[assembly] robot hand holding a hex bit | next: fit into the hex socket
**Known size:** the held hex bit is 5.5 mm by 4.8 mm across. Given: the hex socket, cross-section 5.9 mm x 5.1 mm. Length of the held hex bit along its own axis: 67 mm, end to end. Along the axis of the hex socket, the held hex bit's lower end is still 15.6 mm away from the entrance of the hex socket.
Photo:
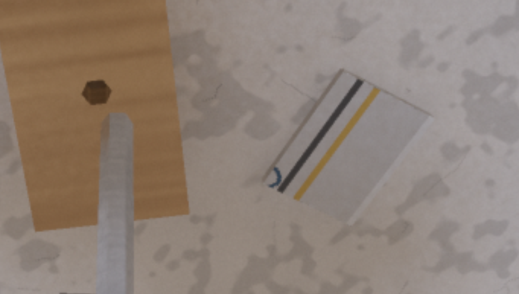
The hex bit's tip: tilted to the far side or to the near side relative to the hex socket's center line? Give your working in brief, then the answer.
If it were straight, the hex bit would be seen about 29° from end-on
It's seen about 42° from end-on
Its rear end leans 42 - 29 = 13° to the far side, so its tip points to the near side
Final answer: near side
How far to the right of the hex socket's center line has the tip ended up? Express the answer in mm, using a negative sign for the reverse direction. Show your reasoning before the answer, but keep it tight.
Tip at [117, 121], hex socket at [96, 92]
Gap along the axis ≈ 15.6 mm
Pushed straight in, it lands at [115, 80]
Its miss has a component of 18.6 px right
Scale that way ≈ 5.35 px/mm
Offset = 18.6 / 5.35 = 3.5 mm
Final answer: 3.5
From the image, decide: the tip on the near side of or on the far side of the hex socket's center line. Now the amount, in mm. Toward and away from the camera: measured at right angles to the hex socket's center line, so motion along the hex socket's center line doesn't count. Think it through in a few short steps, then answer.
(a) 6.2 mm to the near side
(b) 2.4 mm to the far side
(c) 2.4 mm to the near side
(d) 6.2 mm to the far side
Tip at [117, 121], hex socket at [96, 92]
Gap along the axis ≈ 15.6 mm
Pushed straight in, it lands at [115, 80]
Its miss has a component of 11.3 px to the near side
Scale that way ≈ 4.76 px/mm
Offset = 11.3 / 4.76 = 2.4 mm
Final answer: c
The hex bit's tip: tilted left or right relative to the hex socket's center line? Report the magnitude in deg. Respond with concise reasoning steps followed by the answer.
Tip at [117, 121]
30 mm back along its center line: [115, 258]
If it were straight, that would be at [122, 223]
The difference has a component of 7.4 px left
At about 6.81 px/mm, that's 7.4 / 6.81 = 1.1 mm
Its rear end leans asin(1.1 / 30) = 2° that way, so its tip points right
Final answer: right, 2°
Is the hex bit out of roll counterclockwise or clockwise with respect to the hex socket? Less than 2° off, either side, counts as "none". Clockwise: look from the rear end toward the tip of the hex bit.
clockwise
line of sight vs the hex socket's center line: 28°
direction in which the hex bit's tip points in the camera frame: [0.02, -0.60, 0.80]
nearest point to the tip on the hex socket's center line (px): [97, 134]
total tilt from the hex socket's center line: 13°
